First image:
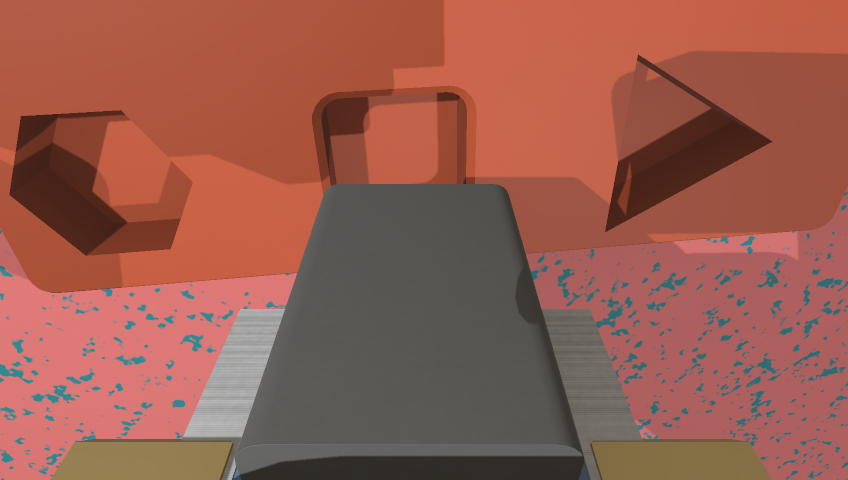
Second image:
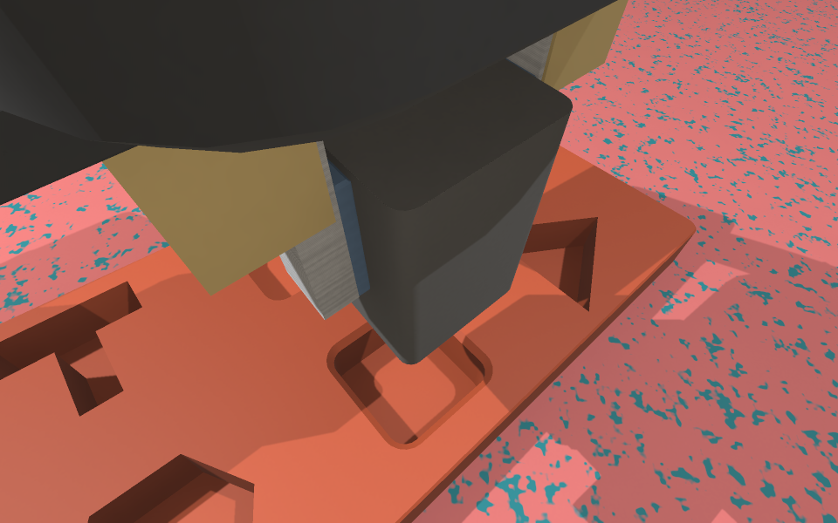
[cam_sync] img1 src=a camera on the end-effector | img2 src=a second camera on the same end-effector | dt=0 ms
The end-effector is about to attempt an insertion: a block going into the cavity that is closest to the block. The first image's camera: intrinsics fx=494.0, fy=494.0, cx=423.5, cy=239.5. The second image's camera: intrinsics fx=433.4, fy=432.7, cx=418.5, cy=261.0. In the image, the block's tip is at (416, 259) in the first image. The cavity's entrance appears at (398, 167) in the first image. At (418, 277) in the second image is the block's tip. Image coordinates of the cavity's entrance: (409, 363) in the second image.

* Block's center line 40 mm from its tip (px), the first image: (412, 468)
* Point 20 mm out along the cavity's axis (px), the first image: (403, 203)
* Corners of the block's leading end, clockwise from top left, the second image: (323, 269), (427, 204), (516, 284), (408, 370)
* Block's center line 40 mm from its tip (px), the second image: (418, 136)
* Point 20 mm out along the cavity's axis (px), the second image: (411, 327)
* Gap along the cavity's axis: 41.4 mm
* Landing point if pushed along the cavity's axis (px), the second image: (413, 362)
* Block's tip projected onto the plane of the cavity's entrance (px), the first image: (402, 169)

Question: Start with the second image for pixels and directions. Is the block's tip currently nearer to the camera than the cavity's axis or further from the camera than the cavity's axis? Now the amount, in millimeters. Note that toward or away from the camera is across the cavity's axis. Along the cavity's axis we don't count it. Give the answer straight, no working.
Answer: Further, 0.2 mm

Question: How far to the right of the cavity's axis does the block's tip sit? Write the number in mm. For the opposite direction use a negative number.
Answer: 1.0

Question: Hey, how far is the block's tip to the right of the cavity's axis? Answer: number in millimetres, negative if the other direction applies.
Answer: 1.0

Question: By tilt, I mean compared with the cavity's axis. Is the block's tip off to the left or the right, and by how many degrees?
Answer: The right, 2°

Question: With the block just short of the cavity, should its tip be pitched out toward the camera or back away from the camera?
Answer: Out toward the camera

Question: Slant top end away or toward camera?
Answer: away

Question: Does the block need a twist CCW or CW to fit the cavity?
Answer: It needs a 2° twist CCW.

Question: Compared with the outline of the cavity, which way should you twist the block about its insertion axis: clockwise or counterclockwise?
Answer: Twist it counterclockwise.

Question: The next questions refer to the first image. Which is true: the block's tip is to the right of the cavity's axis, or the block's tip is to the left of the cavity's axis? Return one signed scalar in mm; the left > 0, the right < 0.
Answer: -0.9
